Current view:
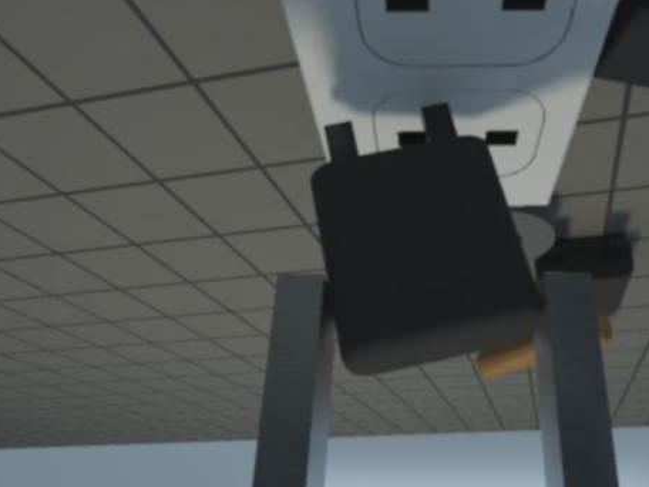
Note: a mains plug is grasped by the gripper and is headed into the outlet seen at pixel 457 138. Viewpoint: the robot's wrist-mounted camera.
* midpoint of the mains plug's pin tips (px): (386, 118)
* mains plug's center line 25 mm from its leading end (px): (409, 210)
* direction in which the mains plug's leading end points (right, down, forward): [-0.22, -0.89, 0.39]
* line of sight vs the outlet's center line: 51°
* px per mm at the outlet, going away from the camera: 2.6
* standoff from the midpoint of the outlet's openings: 5.0 mm
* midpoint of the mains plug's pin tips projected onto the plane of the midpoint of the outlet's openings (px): (386, 101)
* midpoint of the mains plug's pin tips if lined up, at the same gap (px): (457, 154)
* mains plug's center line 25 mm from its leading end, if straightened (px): (382, 212)
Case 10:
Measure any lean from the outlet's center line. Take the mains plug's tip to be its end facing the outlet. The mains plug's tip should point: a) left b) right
b
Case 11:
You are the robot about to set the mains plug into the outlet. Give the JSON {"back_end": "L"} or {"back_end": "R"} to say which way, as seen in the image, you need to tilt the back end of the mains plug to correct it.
{"back_end": "L"}
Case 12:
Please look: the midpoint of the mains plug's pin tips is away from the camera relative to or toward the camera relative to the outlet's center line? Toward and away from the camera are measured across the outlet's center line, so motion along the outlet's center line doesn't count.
toward
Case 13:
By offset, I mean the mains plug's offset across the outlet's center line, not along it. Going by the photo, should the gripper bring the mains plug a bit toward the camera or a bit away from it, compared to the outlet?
A bit away from the camera, 13.0 mm.
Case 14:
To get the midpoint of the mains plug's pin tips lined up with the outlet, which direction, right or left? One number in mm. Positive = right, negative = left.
17.0
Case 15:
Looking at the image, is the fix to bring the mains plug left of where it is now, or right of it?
The fix is to bring it right.
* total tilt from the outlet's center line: 13°
